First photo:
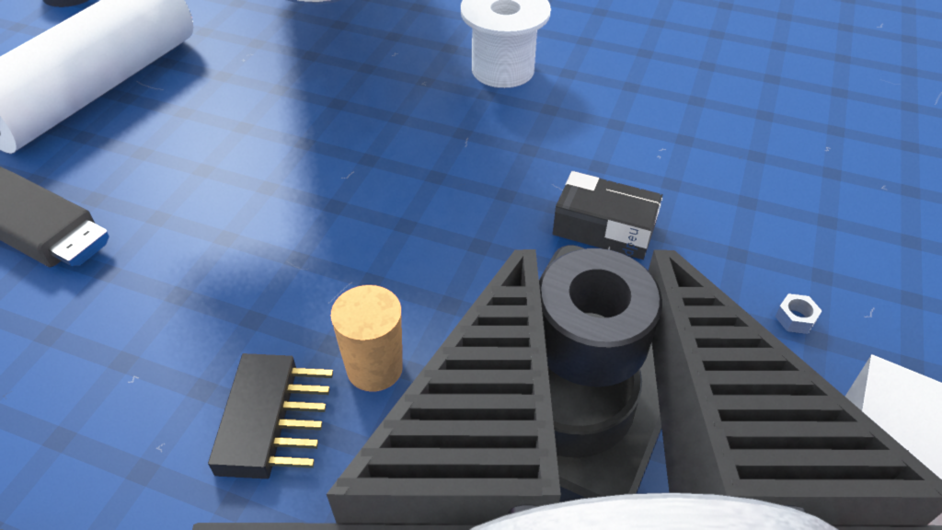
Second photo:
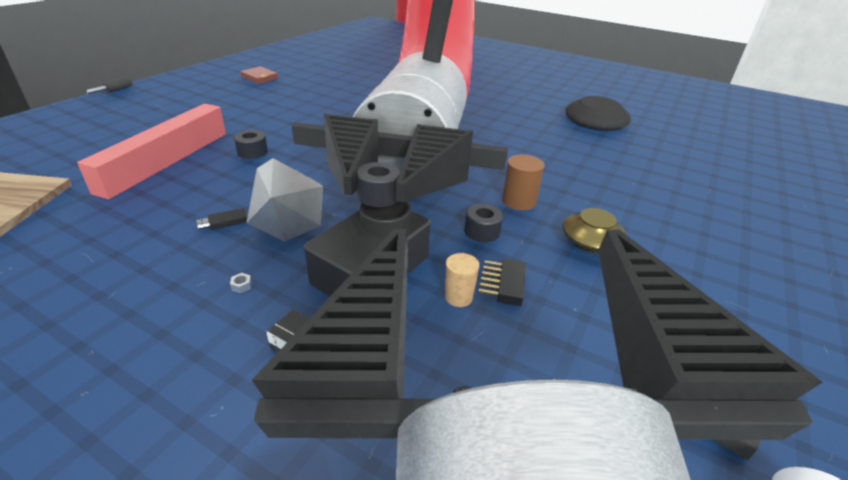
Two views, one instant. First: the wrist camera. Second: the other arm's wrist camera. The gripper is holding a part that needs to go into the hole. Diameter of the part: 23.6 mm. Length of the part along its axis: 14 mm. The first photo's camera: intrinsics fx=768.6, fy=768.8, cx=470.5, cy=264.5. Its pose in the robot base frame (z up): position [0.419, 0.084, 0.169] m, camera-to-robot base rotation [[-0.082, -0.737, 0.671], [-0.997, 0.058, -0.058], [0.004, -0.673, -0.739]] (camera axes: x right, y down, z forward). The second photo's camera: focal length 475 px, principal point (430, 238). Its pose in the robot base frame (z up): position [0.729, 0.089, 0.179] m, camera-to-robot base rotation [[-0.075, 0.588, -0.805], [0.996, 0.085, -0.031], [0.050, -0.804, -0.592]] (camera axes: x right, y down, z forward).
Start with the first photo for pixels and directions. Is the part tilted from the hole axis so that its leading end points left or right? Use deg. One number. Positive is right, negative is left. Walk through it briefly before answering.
Leading end at (590, 336)
10 mm back along its center line: (597, 307)
If it were straight, that would be at (597, 305)
The difference has a component of 0.4 px right
At about 5.23 px/mm, that's 0.4 / 5.23 = 0.1 mm
Its rear end leans asin(0.1 / 10) = 1° that way, so its leading end points left
Final answer: -1
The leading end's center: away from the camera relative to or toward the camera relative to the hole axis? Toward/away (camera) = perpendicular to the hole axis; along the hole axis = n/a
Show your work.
The first photo: leading end at (590, 336), hole at (573, 373)
The second photo: leading end at (378, 195), hole at (385, 207)
Let g be the gap along the axis, d the offset away from the first photo's camera, and s the offset to the right in the first photo
s ≈ 2.0 mm
In the first photo it looks 8.0 mm out along the axis: 0.57 g + 0.82 d - 0.01 s = 8.0
In the second photo it looks 6.0 mm out along the axis: 0.84 g - 0.48 d + 0.25 s = 6.0
Solving: g = 8.7 mm, d = 3.7 mm
Final answer: away
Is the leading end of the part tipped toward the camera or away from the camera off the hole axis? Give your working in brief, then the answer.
If it were straight, the part would be seen about 38° from end-on
It's seen about 35° from end-on
Its rear end leans 38 - 35 = 3° toward the camera, so its leading end points away from the camera
Final answer: away
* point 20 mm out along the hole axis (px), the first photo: (584, 313)
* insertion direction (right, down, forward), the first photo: [0.00, 0.67, 0.74]
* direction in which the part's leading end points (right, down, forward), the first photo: [0.00, 0.64, 0.77]
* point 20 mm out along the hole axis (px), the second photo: (385, 175)
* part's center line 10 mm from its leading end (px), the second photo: (378, 179)
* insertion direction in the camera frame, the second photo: [-0.05, 0.80, 0.59]
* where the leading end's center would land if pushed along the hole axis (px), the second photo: (378, 209)
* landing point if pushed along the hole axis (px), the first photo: (586, 361)
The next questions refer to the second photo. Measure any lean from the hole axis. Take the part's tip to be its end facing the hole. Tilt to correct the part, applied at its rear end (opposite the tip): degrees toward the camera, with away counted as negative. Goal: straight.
2°
